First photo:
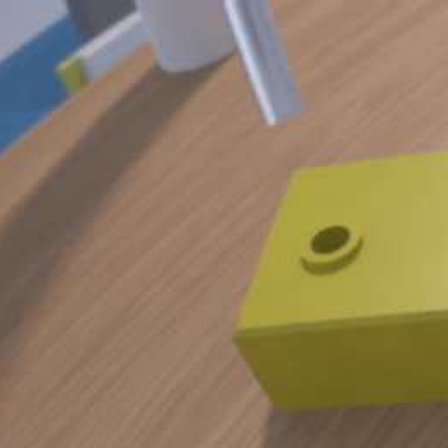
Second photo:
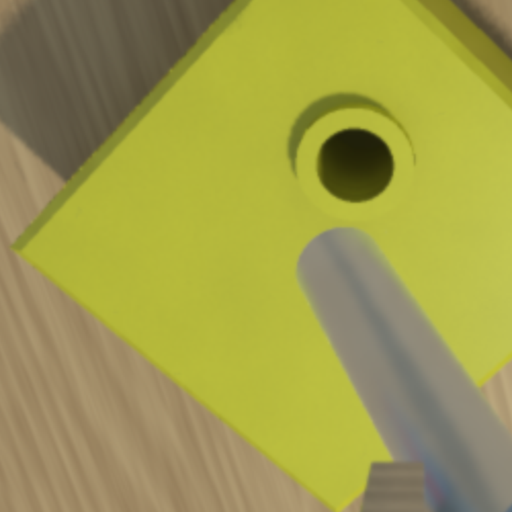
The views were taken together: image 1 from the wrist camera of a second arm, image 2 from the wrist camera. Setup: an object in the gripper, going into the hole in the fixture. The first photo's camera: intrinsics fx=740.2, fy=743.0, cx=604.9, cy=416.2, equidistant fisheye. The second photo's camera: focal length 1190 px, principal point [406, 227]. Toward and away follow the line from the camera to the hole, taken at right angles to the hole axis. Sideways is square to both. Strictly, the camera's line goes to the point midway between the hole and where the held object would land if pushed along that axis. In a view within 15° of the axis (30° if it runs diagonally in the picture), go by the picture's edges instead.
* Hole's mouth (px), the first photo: [330, 239]
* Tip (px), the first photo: [284, 117]
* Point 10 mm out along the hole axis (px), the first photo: [320, 214]
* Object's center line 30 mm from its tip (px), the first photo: [247, 11]
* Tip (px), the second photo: [339, 267]
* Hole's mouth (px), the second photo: [355, 165]
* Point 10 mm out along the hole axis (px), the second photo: [351, 185]
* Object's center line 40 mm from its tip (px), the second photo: [450, 445]
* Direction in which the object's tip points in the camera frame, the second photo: [-0.33, -0.42, 0.85]
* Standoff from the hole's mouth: 44 mm
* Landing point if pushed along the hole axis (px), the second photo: [355, 165]
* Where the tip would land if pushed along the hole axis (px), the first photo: [329, 239]

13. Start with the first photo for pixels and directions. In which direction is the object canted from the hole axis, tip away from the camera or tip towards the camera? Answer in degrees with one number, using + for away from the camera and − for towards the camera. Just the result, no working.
-20.4
